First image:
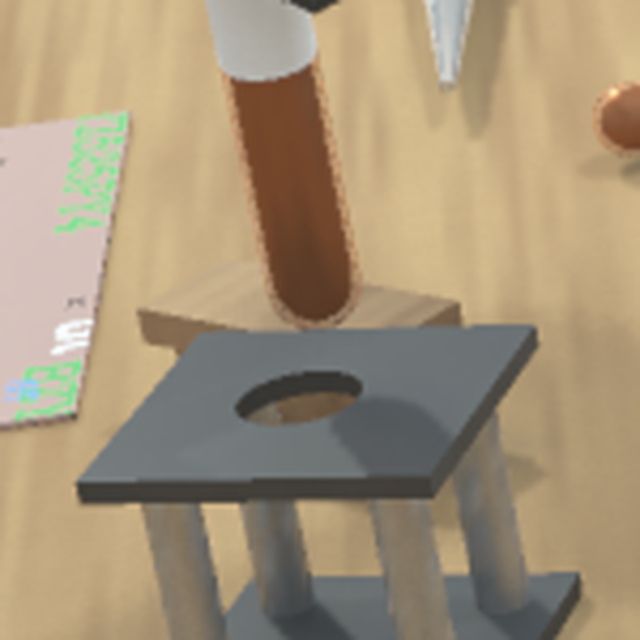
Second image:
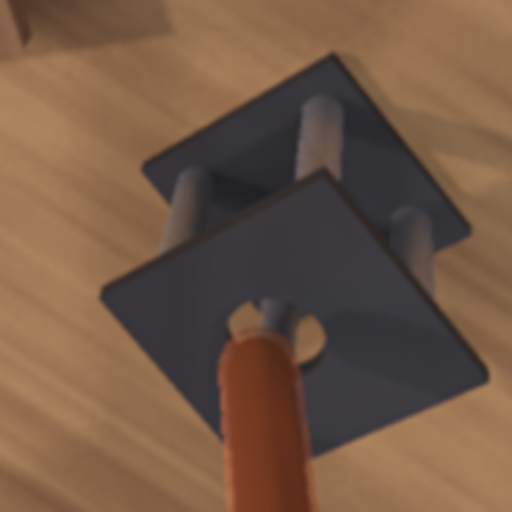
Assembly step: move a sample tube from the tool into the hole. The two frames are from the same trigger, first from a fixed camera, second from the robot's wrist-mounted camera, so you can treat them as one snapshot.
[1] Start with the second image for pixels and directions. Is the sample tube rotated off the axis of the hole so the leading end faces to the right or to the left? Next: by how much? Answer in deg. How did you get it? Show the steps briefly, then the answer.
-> Leading end at (256, 338)
10 mm back along its center line: (264, 421)
If it were straight, that would be at (246, 413)
The difference has a component of 19.1 px to the right
At about 10.4 px/mm, that's 19.1 / 10.4 = 1.8 mm
Its rear end leans asin(1.8 / 10) = 10° that way, so its leading end points to the left
Final answer: 10° left
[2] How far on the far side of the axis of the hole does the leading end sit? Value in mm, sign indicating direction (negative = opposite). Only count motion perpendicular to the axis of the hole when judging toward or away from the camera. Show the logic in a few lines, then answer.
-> The second image: leading end at (256, 338), hole at (275, 339)
The first image: leading end at (321, 321), hole at (299, 397)
Let g be the gap along the axis, d the offset away from the second image's camera, and s the offset to the right in the second image
s ≈ -2.1 mm
In the second image it looks 0.3 mm out along the axis: 0.68 g + 0.74 d + 0.01 s = 0.3
In the first image it looks 6.1 mm out along the axis: 0.92 g - 0.16 d - 0.36 s = 6.1
Solving: g = 5.1 mm, d = -4.2 mm
Final answer: -4.2
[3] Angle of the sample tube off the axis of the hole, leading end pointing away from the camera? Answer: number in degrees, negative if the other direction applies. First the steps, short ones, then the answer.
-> If it were straight, the sample tube would be seen about 43° from end-on
It's seen about 48° from end-on
Its rear end leans 48 - 43 = 5° further from the camera, so its leading end points nearer to the camera
Final answer: -5
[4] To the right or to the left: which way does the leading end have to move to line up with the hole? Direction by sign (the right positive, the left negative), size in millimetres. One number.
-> 2.1
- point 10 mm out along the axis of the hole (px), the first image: (278, 292)
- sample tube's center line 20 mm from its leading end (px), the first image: (282, 128)
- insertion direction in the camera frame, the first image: [0.11, 0.90, 0.42]
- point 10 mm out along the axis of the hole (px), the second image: (267, 410)
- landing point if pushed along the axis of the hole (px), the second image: (260, 305)
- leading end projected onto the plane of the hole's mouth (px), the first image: (332, 374)
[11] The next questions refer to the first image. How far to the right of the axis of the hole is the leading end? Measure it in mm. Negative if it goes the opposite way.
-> 3.1
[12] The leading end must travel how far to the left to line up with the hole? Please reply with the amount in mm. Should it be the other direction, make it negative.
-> 3.1
